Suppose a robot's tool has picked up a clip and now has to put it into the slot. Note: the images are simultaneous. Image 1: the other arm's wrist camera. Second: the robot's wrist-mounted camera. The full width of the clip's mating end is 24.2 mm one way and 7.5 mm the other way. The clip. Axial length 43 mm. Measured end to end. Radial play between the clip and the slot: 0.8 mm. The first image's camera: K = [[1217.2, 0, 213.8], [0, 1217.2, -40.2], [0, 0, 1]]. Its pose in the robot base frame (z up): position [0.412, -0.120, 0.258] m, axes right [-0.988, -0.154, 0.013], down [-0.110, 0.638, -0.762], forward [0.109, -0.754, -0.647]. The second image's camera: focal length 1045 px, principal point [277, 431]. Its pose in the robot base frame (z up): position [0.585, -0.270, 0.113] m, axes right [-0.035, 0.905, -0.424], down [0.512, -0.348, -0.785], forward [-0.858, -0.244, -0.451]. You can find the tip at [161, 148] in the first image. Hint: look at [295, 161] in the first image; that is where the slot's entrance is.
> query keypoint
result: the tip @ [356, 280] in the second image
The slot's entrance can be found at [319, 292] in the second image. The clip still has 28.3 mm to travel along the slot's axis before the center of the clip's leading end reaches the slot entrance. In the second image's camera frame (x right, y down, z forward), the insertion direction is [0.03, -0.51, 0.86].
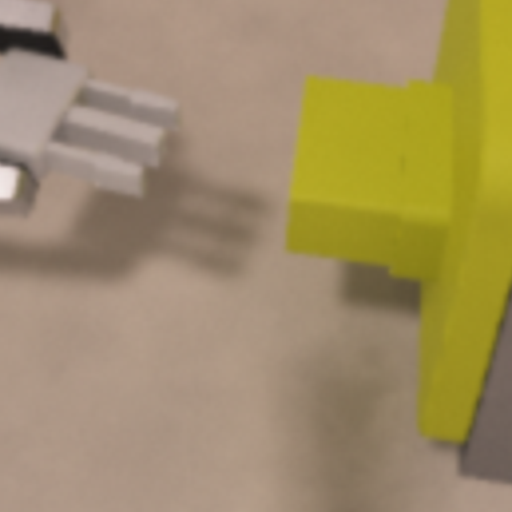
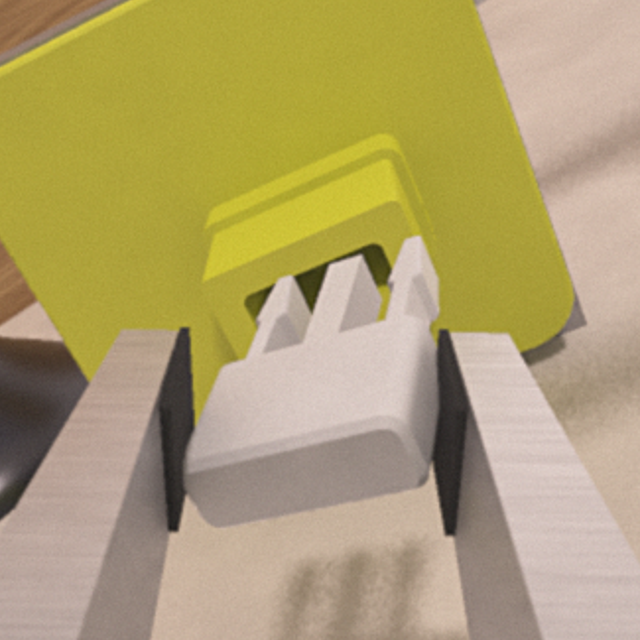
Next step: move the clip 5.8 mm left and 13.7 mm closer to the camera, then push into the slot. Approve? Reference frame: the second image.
No. That move goes the wrong way. Tilt the clip's back end 10° right and 7° closer to the camera, pivoting on its tip. Move the clip 5.8 mm left and 13.7 mm farther from the camera. Then slide it straight in.

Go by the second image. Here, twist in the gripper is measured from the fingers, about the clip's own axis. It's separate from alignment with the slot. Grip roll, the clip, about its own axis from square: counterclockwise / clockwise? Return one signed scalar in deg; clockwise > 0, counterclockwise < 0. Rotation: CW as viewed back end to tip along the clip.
-25
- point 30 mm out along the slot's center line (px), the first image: [163, 144]
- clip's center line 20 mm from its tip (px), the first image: [78, 125]
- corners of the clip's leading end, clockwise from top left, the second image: [276, 279], [419, 235], [439, 281], [298, 322]
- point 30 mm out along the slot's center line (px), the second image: [319, 373]
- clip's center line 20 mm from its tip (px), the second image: [332, 360]
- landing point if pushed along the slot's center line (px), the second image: [351, 213]
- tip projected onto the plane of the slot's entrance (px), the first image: [293, 165]

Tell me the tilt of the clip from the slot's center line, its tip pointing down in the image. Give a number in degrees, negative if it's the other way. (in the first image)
+8

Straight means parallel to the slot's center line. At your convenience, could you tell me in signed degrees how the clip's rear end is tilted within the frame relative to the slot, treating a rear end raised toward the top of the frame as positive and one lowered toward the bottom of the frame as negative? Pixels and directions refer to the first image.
+8°
